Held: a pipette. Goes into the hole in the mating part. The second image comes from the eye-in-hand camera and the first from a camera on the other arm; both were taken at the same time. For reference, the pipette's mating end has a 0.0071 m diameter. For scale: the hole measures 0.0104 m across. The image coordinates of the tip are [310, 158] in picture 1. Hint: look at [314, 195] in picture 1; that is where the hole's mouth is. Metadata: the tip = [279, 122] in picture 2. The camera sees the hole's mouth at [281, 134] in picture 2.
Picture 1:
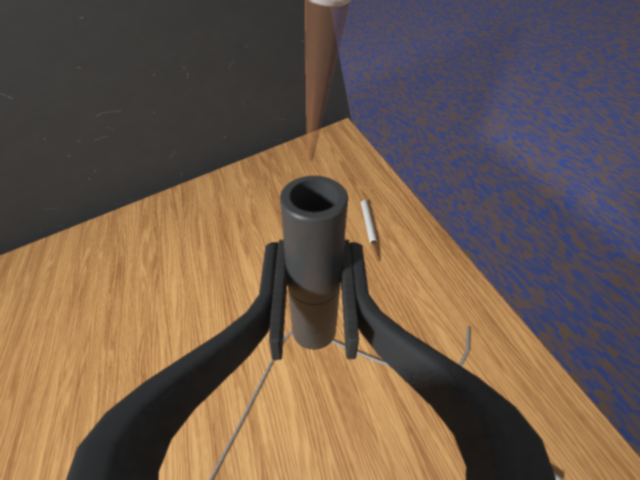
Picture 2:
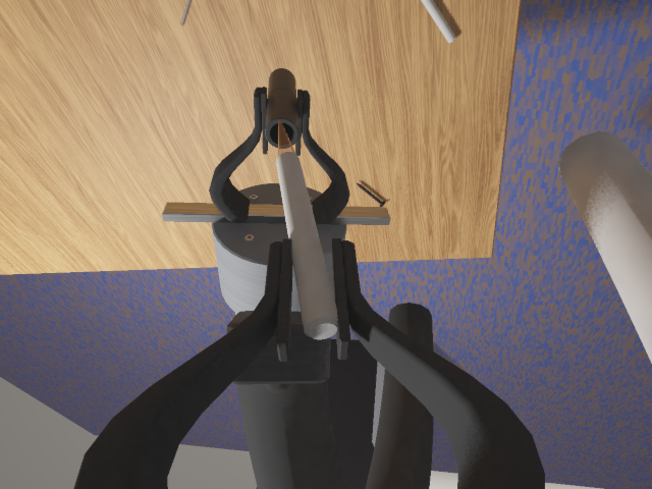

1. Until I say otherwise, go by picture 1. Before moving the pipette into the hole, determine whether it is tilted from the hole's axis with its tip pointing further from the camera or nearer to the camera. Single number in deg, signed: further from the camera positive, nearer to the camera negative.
-1
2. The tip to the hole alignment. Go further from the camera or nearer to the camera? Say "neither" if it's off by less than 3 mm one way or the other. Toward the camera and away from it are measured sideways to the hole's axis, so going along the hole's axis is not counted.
Nearer
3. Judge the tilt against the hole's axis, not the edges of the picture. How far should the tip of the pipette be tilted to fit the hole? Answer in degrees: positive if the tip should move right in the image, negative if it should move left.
+6°
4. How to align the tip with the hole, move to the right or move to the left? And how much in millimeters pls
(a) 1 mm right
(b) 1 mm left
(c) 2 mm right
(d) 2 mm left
a
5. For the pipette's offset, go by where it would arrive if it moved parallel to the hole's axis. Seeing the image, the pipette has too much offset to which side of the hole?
The left
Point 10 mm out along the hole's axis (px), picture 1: [314, 154]
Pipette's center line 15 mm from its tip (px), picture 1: [317, 90]
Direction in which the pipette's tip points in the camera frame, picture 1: [-0.12, 0.68, 0.72]
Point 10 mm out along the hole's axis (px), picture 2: [281, 146]
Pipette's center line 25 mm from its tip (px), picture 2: [286, 154]
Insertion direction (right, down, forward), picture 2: [-0.09, -0.70, 0.70]
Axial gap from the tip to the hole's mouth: 4 mm
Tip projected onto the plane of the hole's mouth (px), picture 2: [279, 117]
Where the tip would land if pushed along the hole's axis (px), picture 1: [310, 173]
